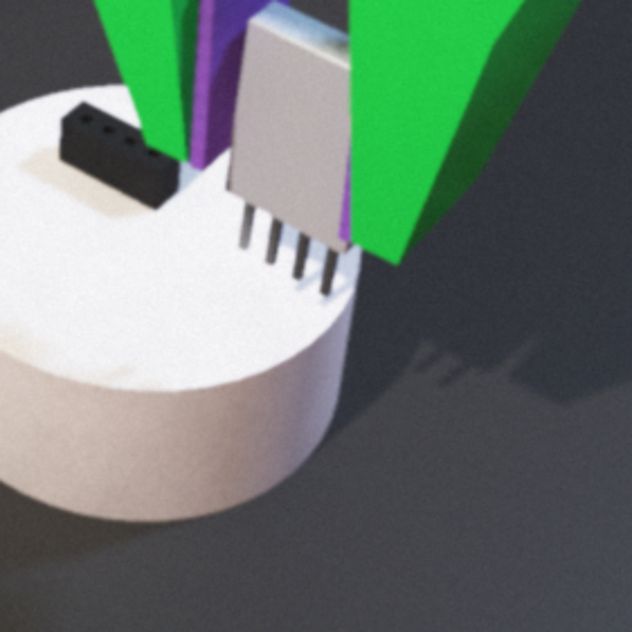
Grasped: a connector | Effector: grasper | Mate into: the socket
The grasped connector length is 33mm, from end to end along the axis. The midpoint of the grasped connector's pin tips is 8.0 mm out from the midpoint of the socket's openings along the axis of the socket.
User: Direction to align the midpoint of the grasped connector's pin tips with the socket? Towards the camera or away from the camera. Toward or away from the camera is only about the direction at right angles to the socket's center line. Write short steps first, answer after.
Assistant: Bottom at (283, 269), socket at (120, 134)
Gap along the axis ≈ 8.0 mm
Pushed straight in, it lands at (277, 320)
Its miss has a component of 168.1 px towards the camera
Scale that way ≈ 5.68 px/mm
Offset = 168.1 / 5.68 = 29.6 mm
So: away
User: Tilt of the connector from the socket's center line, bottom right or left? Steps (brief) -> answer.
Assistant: Bottom at (283, 269)
30 mm back along its center line: (321, 61)
If it were straight, that would be at (312, 56)
The difference has a component of 9.4 px right
At about 10.13 px/mm, that's 9.4 / 10.13 = 0.9 mm
Its top leans asin(0.9 / 30) = 2° that way, so its bottom points left
So: left
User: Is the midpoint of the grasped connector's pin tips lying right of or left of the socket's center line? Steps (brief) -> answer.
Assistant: Bottom at (283, 269), socket at (120, 134)
Gap along the axis ≈ 8.0 mm
Pushed straight in, it lands at (277, 320)
Its miss has a component of 172.4 px right
Scale that way ≈ 8.43 px/mm
Offset = 172.4 / 8.43 = 20.5 mm
So: right
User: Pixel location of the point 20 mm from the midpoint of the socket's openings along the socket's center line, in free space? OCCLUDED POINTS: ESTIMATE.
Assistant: (127, 8)
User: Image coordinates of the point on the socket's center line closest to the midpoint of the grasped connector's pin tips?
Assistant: (123, 85)
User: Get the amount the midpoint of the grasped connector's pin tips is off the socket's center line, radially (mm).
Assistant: 36.0 mm
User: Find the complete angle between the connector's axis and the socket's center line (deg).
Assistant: 2°
